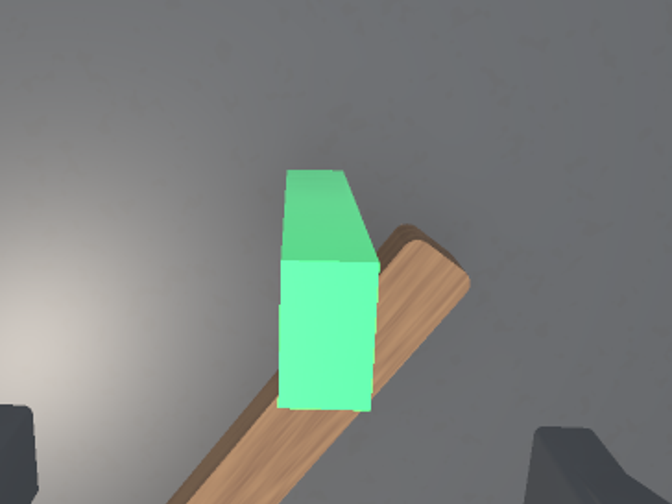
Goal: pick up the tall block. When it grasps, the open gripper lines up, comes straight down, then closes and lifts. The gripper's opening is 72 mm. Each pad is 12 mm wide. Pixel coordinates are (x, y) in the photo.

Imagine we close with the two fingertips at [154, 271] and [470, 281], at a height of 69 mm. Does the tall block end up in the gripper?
Yes.
